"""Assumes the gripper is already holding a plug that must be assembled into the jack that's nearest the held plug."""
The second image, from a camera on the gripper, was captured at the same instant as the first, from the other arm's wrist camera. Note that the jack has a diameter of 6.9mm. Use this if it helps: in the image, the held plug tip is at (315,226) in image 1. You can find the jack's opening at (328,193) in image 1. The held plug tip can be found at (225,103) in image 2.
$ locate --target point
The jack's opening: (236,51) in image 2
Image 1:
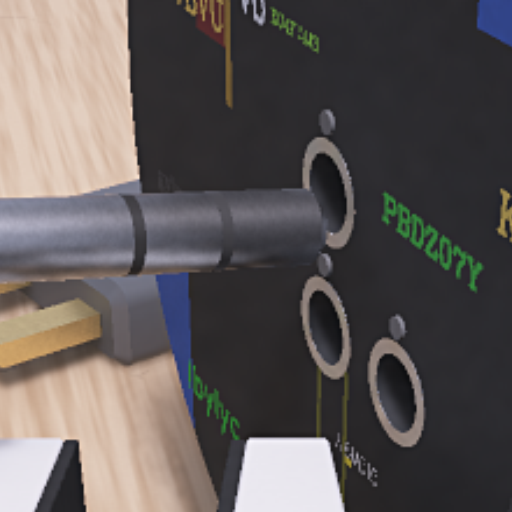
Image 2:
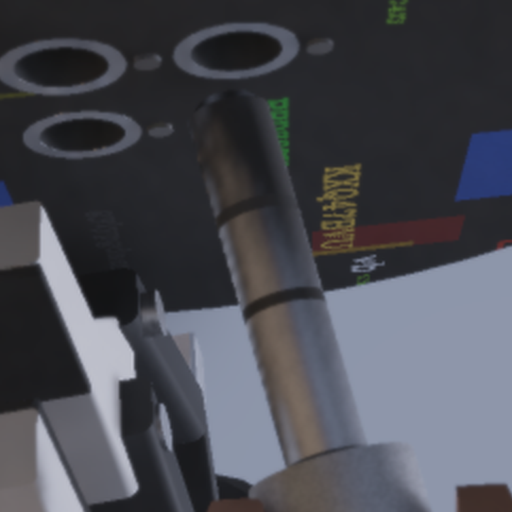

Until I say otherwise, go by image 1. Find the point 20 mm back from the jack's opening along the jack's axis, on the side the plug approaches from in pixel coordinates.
(109,233)
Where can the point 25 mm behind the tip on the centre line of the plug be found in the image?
(27,239)
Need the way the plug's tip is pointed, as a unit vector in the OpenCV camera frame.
[0.86, -0.15, 0.48]
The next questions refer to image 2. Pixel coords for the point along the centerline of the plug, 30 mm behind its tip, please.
(331,471)
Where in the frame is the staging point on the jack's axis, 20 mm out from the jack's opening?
(272,304)
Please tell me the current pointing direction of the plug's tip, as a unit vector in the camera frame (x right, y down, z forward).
[-0.29, -0.95, 0.13]
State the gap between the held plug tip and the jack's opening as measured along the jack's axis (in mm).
2.8 mm
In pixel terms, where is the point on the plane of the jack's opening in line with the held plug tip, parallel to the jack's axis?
(220,69)
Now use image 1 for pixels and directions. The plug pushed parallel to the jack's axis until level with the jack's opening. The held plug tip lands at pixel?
(344,220)
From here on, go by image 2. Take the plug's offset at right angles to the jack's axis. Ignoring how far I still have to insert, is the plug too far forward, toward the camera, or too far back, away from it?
It's too far back.
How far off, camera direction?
2.9 mm too far from the camera.
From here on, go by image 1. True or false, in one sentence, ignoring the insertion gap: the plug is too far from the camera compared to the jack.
False, it is not too far from the camera.
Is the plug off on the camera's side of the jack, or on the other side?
the camera's side
